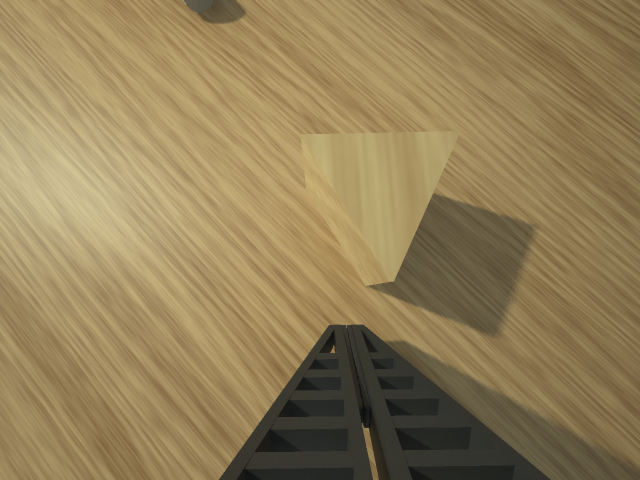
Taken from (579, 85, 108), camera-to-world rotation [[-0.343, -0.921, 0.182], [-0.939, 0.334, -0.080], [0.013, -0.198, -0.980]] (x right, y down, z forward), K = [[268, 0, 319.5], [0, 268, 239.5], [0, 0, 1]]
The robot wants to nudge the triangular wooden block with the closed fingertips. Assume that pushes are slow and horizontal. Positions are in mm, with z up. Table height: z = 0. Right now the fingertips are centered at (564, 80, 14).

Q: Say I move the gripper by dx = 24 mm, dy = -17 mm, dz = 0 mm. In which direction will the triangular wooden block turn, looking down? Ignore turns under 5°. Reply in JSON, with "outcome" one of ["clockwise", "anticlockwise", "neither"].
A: {"outcome": "anticlockwise"}
